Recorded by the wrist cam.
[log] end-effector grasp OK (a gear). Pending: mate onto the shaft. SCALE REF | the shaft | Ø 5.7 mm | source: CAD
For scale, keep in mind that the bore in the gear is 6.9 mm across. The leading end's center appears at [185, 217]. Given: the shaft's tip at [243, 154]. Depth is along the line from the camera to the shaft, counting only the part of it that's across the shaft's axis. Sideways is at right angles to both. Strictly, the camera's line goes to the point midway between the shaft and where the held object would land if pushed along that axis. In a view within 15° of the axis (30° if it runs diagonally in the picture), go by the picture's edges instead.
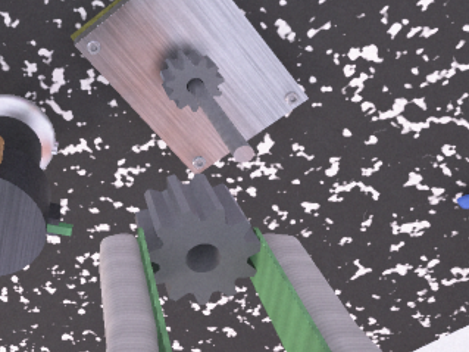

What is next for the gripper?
Tilt the gear's back end 2.2° to the far side, pivoting on its leading end. Move the gear 20.0 mm right and 13.9 mm to the far side. Then guide it straight on.
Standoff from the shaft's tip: 25.4 mm
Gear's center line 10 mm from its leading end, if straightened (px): [200, 256]
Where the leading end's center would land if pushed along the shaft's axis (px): [159, 148]
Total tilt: 2.9°
